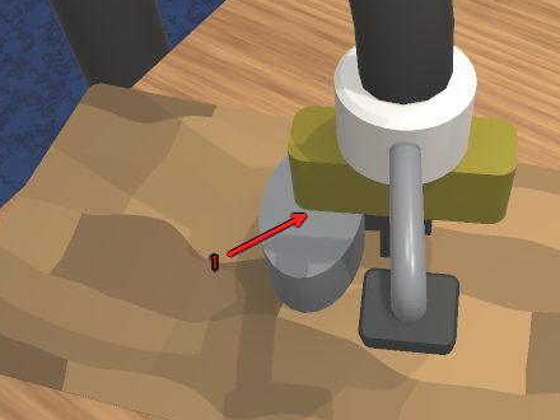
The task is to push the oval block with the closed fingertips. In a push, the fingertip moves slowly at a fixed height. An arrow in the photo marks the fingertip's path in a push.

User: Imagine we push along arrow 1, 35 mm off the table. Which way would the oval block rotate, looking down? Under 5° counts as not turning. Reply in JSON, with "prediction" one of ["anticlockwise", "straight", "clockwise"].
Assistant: {"prediction": "straight"}
